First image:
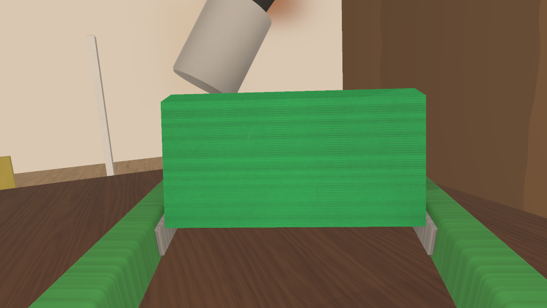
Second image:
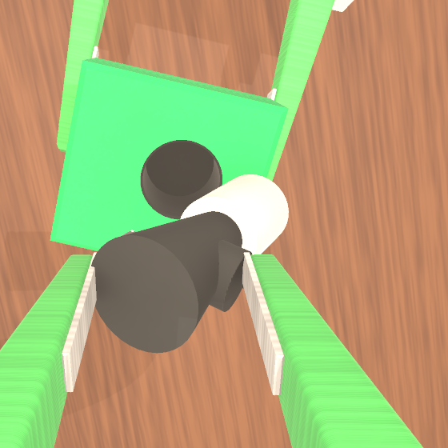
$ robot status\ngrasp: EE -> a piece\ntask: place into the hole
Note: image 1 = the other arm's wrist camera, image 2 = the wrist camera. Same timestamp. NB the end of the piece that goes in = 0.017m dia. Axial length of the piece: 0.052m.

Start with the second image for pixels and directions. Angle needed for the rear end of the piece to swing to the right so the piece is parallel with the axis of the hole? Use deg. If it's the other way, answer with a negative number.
26
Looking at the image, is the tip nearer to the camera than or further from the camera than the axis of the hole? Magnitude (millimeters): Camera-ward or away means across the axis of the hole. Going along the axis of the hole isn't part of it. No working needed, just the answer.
further, 10.8 mm
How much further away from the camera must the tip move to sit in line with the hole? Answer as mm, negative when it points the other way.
-10.8
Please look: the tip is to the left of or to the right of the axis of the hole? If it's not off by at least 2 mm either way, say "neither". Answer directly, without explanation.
right
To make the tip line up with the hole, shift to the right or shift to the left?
left
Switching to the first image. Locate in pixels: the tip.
(202, 86)
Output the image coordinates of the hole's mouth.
(272, 102)
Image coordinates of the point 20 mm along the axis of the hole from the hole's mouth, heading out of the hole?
(271, 20)
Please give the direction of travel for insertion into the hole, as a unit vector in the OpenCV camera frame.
[0.02, 1.00, 0.04]
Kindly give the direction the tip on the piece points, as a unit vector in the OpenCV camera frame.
[-0.44, 0.90, -0.04]
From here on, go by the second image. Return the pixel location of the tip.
(253, 209)
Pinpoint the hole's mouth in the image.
(181, 180)
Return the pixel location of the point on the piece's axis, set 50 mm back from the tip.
(147, 290)
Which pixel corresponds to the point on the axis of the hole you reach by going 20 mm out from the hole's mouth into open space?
(183, 204)
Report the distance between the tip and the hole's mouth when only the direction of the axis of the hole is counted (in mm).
4.6 mm
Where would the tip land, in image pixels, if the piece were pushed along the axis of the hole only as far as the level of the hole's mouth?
(250, 203)
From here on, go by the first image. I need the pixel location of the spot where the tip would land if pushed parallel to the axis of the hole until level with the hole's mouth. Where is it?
(203, 104)
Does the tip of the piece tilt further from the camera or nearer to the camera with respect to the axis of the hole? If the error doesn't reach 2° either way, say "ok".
nearer
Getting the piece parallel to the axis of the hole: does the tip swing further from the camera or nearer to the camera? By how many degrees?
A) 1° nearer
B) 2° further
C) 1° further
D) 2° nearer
B
